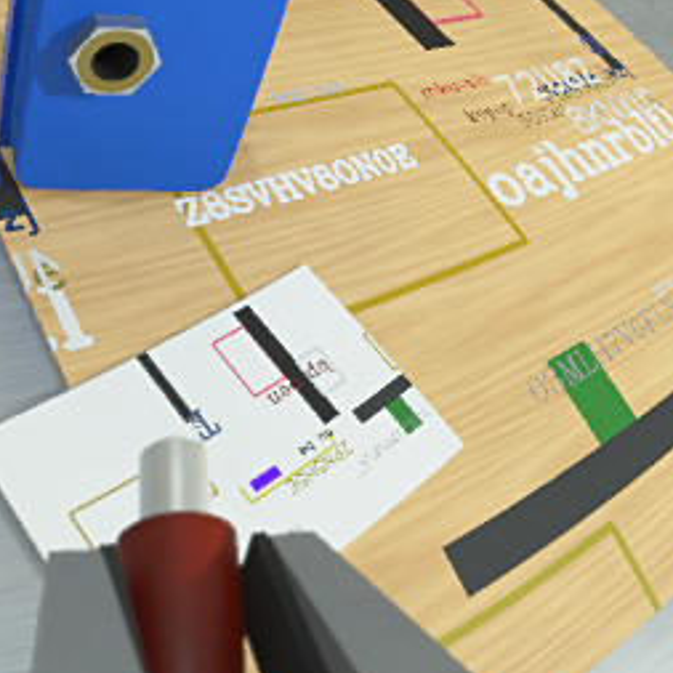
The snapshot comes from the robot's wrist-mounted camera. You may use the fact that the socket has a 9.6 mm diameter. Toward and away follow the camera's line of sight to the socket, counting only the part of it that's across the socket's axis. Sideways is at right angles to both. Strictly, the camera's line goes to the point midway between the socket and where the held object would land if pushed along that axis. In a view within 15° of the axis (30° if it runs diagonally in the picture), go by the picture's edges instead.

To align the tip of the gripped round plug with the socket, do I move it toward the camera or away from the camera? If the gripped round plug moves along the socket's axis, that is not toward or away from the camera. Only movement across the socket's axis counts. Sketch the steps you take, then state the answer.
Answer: Tip at [172, 449], socket at [115, 62]
Gap along the axis ≈ 78.8 mm
Pushed straight in, it lands at [94, 60]
Its miss has a component of 6.5 px toward the camera
Scale that way ≈ 4.08 px/mm
Offset = 6.5 / 4.08 = 1.6 mm
Answer: Away
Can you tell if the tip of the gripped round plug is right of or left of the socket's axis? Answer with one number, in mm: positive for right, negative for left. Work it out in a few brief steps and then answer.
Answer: Tip at [172, 449], socket at [115, 62]
Gap along the axis ≈ 78.8 mm
Pushed straight in, it lands at [94, 60]
Its miss has a component of 19.5 px left
Scale that way ≈ 5.28 px/mm
Offset = 19.5 / 5.28 = 3.7 mm
Answer: -3.7
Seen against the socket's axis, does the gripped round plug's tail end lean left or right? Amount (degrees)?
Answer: Left, 5°
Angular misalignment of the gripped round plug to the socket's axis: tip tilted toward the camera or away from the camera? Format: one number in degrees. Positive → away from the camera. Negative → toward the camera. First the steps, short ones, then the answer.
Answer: If it were straight, the gripped round plug would be seen about 66° from end-on
It's seen about 54° from end-on
Its tail end leans 66 - 54 = 12° toward the camera, so its tip points away from the camera
Answer: 12
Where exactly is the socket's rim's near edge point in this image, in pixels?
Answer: [110, 43]
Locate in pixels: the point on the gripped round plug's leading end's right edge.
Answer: [196, 446]
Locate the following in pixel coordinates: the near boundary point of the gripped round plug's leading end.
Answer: [170, 435]
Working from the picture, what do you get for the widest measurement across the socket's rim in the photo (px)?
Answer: 50 px
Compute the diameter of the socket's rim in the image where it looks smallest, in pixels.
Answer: 39 px
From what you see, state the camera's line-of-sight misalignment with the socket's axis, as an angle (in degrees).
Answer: 40°
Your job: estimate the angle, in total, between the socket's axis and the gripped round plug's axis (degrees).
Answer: 12°
